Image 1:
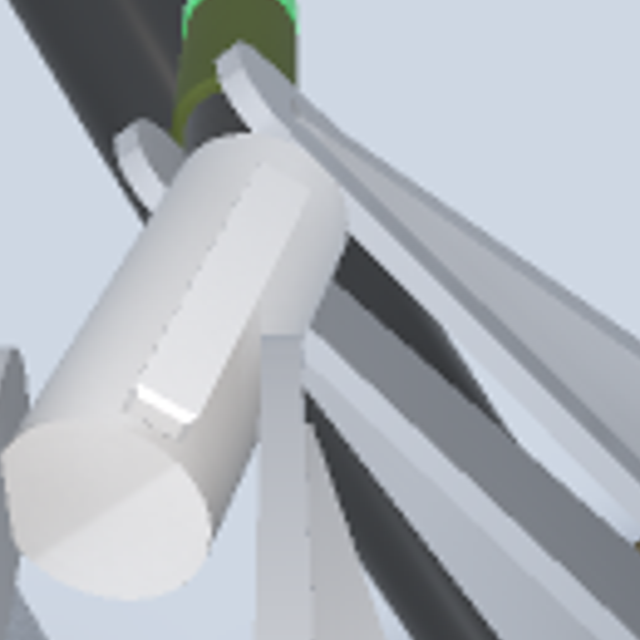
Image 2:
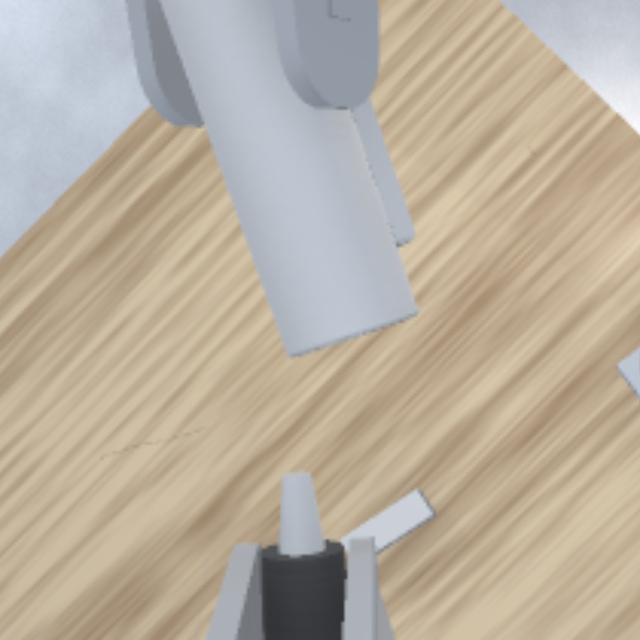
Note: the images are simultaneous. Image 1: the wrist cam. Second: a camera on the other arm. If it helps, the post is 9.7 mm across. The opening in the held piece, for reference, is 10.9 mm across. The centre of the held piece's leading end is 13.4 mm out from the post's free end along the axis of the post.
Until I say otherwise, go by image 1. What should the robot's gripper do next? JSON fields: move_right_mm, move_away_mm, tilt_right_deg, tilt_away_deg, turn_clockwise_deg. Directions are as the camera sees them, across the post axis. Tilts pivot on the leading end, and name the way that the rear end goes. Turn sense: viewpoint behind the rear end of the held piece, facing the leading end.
{"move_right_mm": -2.5, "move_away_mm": 7.2, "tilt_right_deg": 15, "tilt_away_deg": -8, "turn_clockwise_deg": 0}

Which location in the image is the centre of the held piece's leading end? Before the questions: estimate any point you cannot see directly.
(261, 211)

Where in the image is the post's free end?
(230, 222)

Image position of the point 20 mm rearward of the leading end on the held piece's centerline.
(185, 354)

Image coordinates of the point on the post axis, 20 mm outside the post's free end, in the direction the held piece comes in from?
(224, 329)

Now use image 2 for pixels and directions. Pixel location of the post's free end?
(296, 474)

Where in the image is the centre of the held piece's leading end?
(354, 336)

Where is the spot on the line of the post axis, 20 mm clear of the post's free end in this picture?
(281, 276)

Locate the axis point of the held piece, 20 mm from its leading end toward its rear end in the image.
(288, 148)

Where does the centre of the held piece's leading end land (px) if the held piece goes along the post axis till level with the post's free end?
(362, 464)

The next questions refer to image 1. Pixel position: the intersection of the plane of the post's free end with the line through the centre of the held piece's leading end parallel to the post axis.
(262, 147)
